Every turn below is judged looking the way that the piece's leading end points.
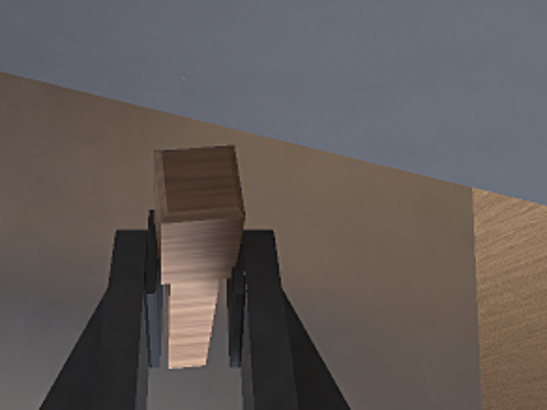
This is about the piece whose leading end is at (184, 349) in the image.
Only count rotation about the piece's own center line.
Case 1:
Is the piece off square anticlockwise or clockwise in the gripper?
Anticlockwise
